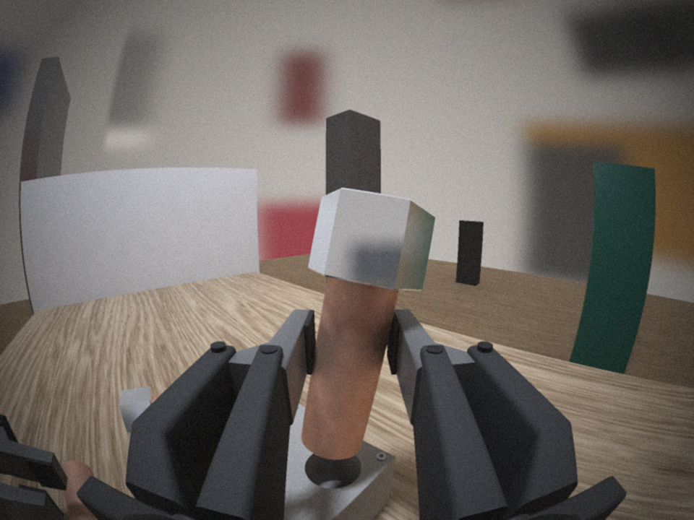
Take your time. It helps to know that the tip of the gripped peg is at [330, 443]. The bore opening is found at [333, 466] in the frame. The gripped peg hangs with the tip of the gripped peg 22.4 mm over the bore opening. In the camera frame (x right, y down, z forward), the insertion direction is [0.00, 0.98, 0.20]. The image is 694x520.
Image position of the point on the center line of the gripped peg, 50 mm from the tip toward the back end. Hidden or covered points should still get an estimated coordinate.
[351, 341]
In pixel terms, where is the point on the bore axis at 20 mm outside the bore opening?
[331, 441]
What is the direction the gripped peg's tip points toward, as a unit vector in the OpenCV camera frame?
[-0.19, 0.98, 0.05]
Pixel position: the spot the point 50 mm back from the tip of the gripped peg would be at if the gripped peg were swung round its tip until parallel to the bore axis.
[325, 346]
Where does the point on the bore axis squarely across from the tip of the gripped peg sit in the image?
[331, 437]
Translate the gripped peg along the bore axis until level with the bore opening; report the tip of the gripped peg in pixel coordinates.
[332, 472]
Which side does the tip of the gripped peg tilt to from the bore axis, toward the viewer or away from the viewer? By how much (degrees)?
toward, 8°
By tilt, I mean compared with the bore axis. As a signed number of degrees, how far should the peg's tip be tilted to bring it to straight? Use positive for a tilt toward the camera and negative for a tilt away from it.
-8°
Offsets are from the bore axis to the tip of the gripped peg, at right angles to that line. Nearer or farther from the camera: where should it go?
farther
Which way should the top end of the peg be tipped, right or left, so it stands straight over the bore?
It should be tipped left.
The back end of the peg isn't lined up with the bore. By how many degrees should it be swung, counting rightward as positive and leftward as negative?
-12°
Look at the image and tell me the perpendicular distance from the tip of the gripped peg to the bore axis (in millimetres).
3.5 mm
